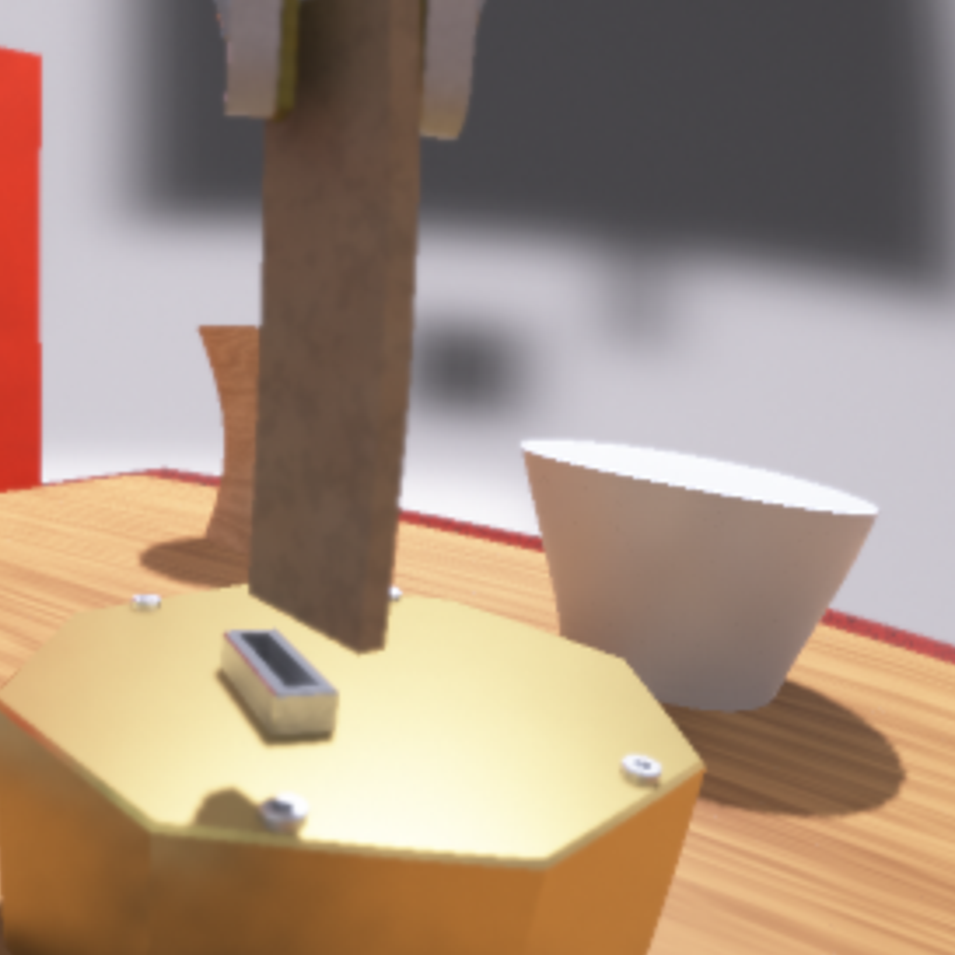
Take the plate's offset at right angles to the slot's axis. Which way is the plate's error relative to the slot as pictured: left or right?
Right
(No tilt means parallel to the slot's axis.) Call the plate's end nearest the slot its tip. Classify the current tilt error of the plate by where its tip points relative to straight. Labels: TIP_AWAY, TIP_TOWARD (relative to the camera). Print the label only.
TIP_AWAY
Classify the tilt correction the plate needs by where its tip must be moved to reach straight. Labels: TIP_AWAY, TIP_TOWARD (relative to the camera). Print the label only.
TIP_TOWARD
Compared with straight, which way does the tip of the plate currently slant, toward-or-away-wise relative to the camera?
Away from the camera
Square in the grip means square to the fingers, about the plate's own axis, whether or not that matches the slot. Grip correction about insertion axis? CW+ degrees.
+30°
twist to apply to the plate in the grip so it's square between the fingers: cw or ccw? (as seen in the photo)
cw
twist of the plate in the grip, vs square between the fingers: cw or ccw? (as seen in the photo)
ccw
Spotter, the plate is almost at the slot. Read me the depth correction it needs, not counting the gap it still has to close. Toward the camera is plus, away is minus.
-23.1 mm
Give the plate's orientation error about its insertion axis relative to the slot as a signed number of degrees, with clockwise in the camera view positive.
-16°
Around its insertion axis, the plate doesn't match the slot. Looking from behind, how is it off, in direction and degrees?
Counter-clockwise by 16°
